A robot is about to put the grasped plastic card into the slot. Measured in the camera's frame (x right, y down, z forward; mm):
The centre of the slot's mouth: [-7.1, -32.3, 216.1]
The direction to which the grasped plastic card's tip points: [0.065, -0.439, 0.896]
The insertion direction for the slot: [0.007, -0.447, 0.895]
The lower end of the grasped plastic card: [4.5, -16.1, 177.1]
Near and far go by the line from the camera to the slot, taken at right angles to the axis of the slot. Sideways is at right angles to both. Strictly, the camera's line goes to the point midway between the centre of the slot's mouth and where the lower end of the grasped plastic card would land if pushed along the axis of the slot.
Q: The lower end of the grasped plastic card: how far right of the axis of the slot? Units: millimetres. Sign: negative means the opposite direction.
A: 11.8
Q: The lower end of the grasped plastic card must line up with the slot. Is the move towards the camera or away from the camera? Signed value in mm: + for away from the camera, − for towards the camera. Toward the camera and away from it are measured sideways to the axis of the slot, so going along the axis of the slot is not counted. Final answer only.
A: 3.5
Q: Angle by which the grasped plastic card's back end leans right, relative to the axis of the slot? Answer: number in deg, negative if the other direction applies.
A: -3
